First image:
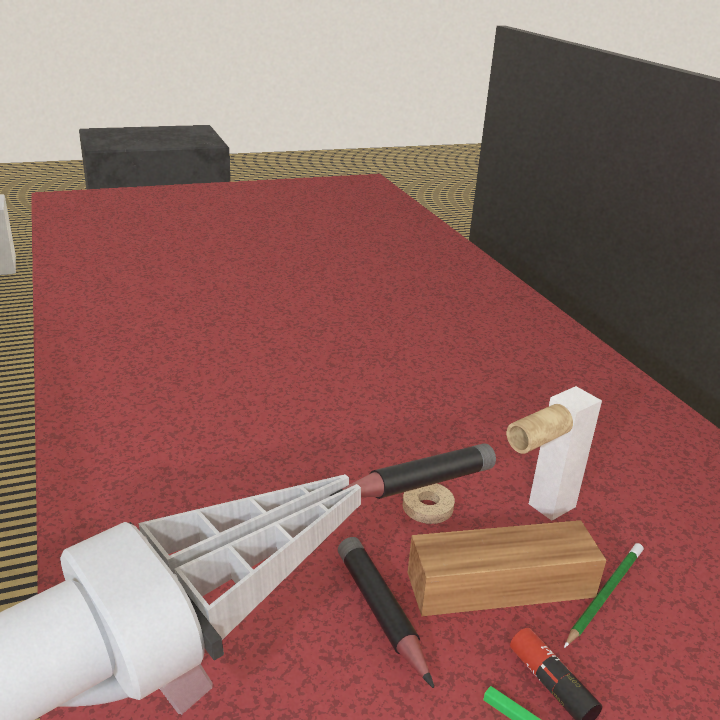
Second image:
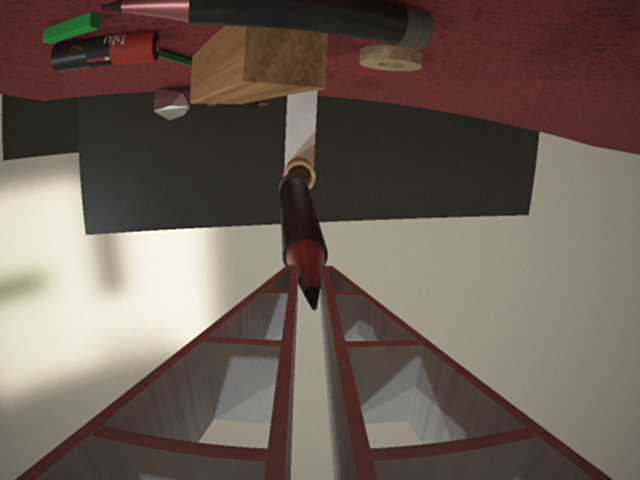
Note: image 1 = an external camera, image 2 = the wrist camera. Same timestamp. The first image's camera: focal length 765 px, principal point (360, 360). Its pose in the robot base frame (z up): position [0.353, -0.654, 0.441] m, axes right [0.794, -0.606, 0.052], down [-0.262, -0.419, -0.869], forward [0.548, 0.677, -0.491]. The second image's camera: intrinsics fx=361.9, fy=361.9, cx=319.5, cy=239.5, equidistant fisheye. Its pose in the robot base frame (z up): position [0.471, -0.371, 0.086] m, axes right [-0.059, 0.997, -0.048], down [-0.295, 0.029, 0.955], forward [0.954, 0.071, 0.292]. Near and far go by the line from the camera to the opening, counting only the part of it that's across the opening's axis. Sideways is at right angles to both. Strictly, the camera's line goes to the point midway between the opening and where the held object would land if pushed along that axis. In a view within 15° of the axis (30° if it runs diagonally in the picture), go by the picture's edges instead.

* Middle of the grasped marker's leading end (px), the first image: (487, 456)
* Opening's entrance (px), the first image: (518, 438)
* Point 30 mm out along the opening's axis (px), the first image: (490, 451)
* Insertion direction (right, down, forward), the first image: [0.79, -0.26, 0.55]
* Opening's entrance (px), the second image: (299, 177)
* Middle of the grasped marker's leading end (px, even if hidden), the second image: (293, 186)
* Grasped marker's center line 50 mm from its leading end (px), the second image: (298, 213)
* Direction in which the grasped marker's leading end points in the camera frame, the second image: [-0.12, -0.42, 0.90]
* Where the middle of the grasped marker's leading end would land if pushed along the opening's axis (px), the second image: (294, 178)
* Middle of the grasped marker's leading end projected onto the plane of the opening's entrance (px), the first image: (522, 439)
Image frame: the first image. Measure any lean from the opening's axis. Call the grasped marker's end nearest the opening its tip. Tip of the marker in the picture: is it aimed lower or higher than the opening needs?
lower
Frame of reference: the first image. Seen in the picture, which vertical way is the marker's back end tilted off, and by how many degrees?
Up, 8°
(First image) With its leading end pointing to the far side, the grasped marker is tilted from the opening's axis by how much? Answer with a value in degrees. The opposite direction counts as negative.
3
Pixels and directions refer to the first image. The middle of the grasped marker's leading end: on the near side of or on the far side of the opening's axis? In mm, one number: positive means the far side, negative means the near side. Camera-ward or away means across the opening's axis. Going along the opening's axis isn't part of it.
-3.3
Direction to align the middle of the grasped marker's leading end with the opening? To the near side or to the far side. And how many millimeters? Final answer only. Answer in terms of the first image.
Far side, 3.3 mm
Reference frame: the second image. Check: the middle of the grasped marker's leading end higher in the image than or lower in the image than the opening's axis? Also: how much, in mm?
Lower, 1.0 mm
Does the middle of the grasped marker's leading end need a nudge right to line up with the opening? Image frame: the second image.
Yes
